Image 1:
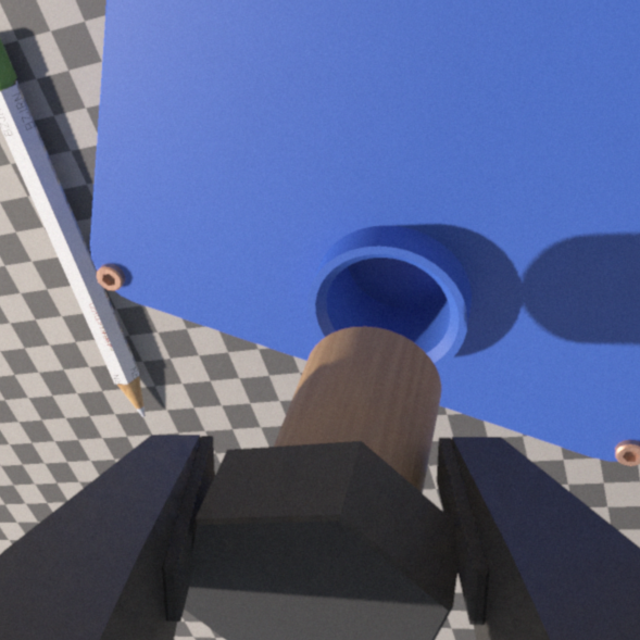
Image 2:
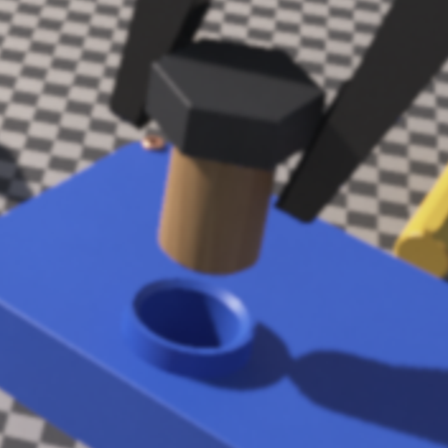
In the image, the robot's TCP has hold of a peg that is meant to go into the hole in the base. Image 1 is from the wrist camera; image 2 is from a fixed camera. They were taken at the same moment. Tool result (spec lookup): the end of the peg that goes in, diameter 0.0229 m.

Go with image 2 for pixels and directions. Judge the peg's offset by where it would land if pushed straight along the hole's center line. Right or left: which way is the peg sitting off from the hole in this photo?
right
